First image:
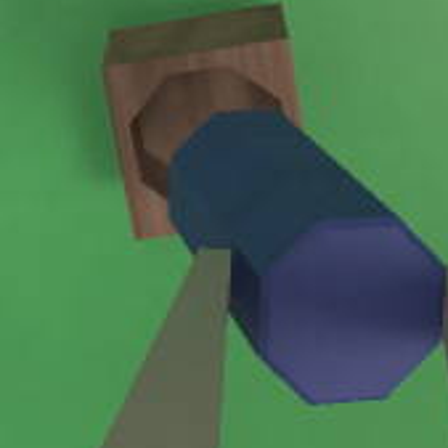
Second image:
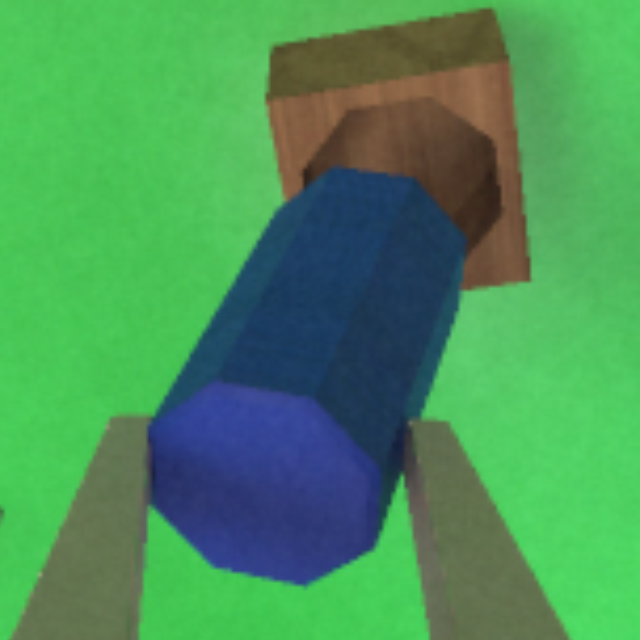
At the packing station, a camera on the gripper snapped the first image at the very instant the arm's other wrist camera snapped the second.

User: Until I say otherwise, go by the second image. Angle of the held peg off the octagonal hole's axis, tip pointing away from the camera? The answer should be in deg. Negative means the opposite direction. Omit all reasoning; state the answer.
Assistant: -2
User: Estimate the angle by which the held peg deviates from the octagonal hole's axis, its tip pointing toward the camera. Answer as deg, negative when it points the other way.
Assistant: 2
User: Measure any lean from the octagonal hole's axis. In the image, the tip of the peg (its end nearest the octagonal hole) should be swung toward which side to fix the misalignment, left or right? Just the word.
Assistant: left
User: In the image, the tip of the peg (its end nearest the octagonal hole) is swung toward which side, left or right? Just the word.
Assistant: right
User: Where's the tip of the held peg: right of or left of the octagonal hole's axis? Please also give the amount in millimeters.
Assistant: Left, 5.5 mm
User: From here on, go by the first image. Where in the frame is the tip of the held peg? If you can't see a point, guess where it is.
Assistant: [242, 182]
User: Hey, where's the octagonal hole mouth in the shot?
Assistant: [210, 141]
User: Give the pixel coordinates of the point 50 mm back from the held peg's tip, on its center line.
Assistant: [337, 293]
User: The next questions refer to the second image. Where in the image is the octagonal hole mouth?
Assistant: [402, 193]
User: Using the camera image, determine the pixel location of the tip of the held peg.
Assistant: [369, 254]
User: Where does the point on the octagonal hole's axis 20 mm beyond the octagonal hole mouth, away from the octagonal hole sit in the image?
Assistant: [408, 249]
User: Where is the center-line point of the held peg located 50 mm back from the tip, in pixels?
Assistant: [276, 456]
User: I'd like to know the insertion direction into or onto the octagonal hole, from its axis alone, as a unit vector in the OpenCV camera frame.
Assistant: [0.05, -0.54, 0.84]
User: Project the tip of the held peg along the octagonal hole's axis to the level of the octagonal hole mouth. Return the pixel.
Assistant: [366, 195]
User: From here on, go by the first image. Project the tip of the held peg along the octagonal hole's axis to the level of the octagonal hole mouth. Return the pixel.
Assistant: [238, 140]
